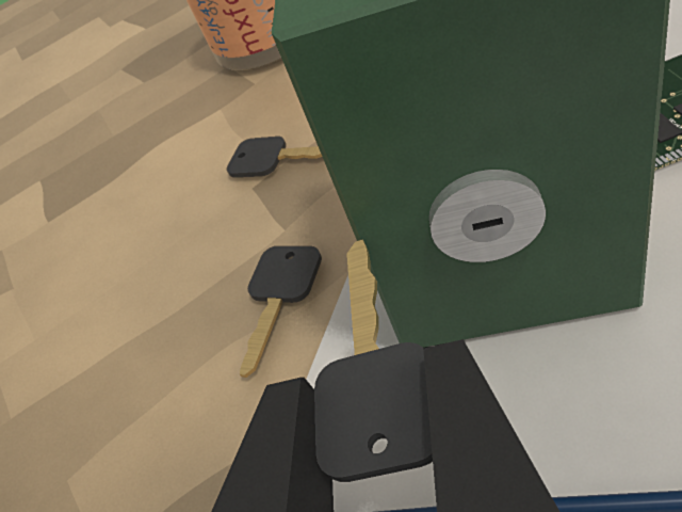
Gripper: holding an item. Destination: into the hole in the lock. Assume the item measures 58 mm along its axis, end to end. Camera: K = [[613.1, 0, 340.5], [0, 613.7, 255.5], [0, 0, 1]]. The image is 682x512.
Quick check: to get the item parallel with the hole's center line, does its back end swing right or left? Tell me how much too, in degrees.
1° left

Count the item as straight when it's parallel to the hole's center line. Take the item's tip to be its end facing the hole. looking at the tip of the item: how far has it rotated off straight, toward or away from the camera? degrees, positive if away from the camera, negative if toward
-2°

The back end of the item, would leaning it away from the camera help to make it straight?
No

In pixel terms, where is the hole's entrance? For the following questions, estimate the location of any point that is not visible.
[487, 223]

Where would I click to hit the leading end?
[360, 242]

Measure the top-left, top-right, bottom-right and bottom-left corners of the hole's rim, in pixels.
[471, 223], [502, 217], [503, 223], [473, 230]

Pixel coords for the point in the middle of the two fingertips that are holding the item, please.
[373, 378]

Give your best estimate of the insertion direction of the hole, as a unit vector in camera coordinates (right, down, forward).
[-0.02, -0.73, 0.68]

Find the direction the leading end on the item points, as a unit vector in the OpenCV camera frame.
[-0.05, -0.75, 0.66]

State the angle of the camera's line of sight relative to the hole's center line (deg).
46

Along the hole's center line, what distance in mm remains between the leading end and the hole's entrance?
1.1 mm

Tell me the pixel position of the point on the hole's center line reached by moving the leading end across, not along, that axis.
[488, 226]

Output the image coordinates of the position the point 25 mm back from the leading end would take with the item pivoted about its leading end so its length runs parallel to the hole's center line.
[364, 324]

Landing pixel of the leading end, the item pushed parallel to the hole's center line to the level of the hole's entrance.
[359, 239]
